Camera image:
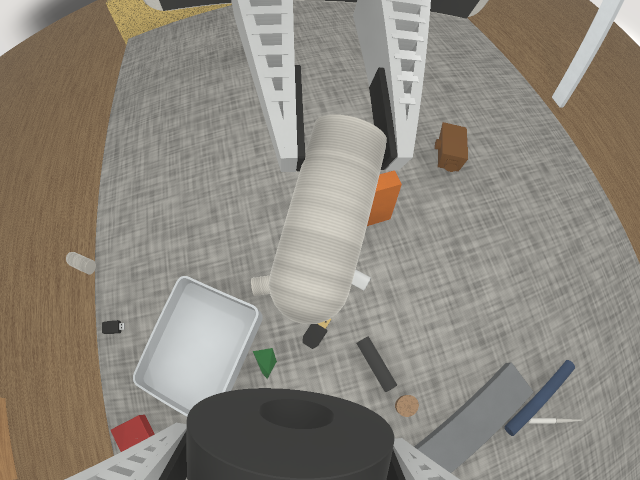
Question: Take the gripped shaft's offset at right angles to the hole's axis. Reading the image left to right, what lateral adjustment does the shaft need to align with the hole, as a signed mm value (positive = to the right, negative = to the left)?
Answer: +2 mm
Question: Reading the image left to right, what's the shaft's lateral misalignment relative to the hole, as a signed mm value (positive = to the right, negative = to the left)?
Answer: -2 mm
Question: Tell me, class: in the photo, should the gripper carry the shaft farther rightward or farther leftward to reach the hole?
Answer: It should carry it farther rightward.
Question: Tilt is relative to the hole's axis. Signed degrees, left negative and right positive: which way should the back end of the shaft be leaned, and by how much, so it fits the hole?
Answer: -10°
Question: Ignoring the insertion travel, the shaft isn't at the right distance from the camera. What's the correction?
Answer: Move it farther from the camera.
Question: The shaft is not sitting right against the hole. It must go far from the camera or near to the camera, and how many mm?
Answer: Far from the camera, by 9 mm.
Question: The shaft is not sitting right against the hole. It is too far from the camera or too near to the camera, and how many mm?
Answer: Too near to the camera, by 9 mm.
